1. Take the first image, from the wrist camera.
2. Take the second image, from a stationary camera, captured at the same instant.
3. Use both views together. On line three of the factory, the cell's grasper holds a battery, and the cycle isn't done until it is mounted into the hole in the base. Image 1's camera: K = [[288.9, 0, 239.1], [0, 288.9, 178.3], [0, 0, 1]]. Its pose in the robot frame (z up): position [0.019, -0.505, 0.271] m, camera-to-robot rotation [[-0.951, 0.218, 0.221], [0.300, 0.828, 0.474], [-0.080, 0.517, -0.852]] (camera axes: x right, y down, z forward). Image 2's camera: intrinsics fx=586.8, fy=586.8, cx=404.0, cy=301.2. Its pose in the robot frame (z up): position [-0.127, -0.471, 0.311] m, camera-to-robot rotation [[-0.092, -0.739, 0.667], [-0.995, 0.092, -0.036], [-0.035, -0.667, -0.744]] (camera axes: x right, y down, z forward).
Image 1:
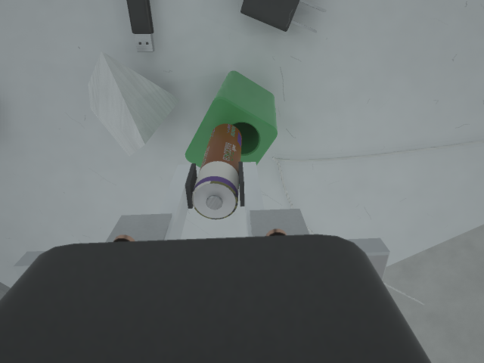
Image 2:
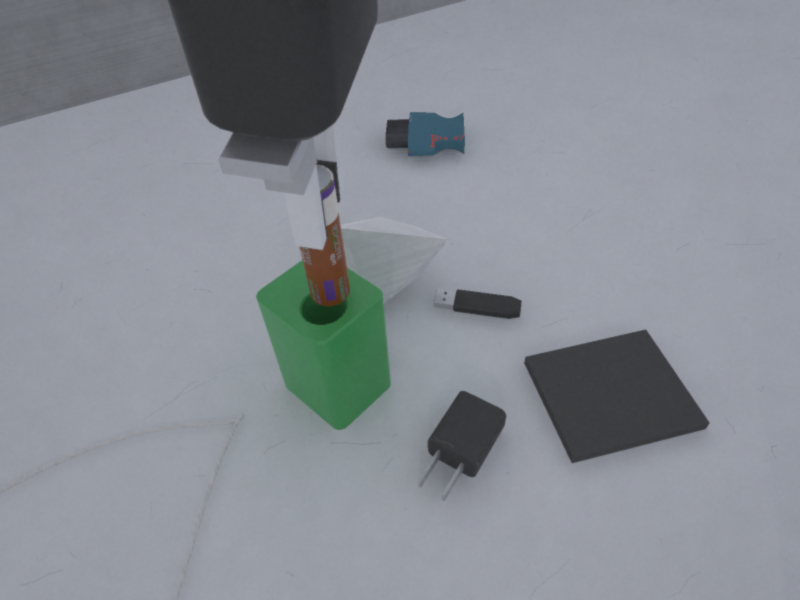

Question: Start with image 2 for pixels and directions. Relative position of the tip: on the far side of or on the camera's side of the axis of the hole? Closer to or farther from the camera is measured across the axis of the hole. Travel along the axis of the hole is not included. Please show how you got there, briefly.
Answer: Image 2: tip at (330, 290), hole at (323, 306)
Image 1: tip at (226, 138), hole at (241, 139)
Let g be the gap along the axis, d the offset away from image 2's camera, and s the offset to the right in image 2
s ≈ 4.4 mm
In image 2 it looks 6.3 mm out along the axis: 0.68 g + 0.74 d - 0.01 s = 6.3
In image 1 it looks -9.1 mm across the axis (right is positive): -0.82 d - 0.57 s = -9.1
Solving: g = 0.6 mm, d = 8.0 mm
Answer: Far side

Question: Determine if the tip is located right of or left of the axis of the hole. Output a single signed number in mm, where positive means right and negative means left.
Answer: 4.4
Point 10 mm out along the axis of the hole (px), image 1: (240, 146)
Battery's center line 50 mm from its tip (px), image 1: (218, 181)
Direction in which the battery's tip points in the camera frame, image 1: [0.03, -0.50, 0.87]
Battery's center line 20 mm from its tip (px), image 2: (324, 261)
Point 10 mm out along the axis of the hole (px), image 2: (320, 291)
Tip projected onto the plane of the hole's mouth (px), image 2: (330, 291)
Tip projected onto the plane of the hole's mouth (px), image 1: (226, 137)

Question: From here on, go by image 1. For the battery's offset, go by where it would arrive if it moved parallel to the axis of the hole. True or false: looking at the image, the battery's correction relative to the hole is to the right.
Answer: True

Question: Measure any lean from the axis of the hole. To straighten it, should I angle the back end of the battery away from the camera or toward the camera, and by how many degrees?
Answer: Away from the camera, 2 degrees
